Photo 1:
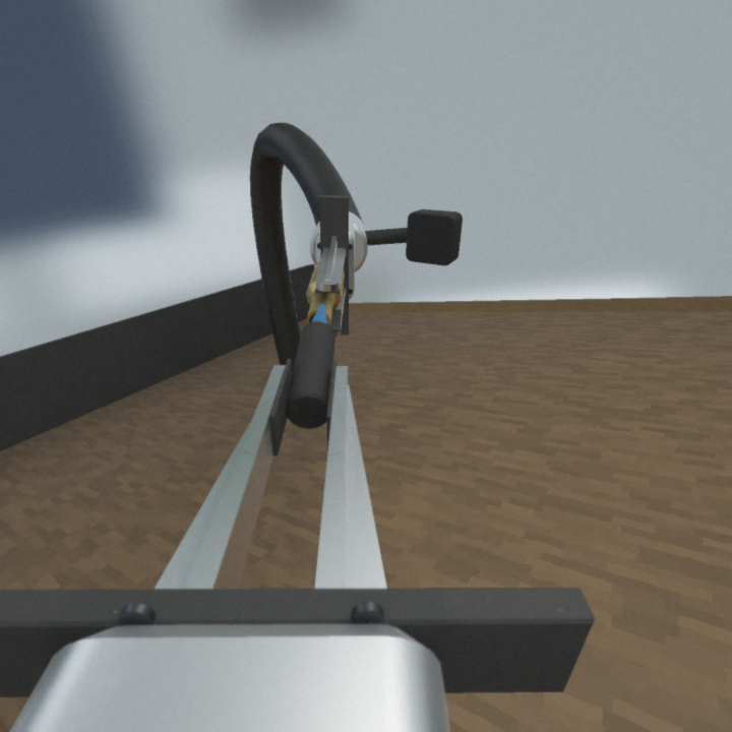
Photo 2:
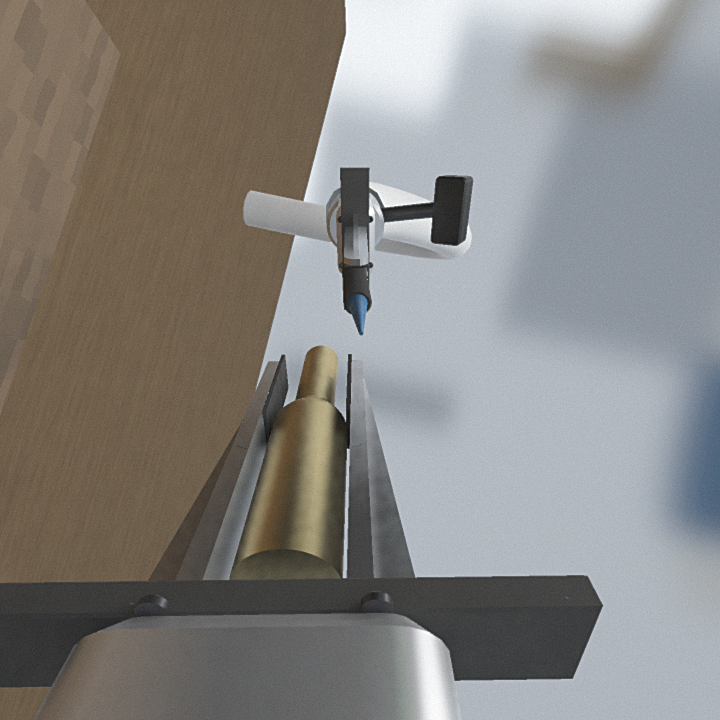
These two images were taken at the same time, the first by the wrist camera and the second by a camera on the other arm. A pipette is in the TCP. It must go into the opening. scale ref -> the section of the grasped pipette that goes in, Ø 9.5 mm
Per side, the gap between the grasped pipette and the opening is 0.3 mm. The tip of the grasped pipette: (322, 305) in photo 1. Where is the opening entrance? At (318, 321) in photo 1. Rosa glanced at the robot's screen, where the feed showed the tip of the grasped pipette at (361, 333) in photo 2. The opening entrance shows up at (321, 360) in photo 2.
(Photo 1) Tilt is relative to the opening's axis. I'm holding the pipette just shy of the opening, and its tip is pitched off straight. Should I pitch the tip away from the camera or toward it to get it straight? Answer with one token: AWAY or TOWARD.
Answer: AWAY
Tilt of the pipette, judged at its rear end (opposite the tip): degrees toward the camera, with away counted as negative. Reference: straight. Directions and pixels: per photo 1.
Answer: -2°
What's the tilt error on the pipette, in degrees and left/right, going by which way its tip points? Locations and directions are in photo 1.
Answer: 2° left
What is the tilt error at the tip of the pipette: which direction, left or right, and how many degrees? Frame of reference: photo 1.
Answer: Left, 2°
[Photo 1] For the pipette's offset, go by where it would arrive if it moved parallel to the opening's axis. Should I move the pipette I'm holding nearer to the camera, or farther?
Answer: I should move it farther.
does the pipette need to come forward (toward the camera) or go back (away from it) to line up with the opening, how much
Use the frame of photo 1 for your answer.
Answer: back, 16.0 mm
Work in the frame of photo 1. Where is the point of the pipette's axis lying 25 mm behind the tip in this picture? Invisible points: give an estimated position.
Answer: (319, 326)
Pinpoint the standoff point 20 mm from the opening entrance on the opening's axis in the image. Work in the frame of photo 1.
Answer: (315, 336)
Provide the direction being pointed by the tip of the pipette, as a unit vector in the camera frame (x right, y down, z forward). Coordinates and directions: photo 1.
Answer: [-0.04, -0.50, 0.87]
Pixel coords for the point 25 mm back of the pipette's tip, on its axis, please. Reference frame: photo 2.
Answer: (358, 310)
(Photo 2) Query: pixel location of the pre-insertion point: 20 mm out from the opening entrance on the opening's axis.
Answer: (324, 338)
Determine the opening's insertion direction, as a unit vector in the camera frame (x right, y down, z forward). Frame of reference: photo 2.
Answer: [0.01, 0.47, -0.89]
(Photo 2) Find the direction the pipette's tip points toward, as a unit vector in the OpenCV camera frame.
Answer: [0.05, 0.48, -0.87]
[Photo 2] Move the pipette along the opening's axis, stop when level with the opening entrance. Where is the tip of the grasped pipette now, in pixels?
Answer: (361, 351)
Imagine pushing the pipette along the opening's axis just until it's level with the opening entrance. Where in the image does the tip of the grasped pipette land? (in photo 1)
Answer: (324, 293)
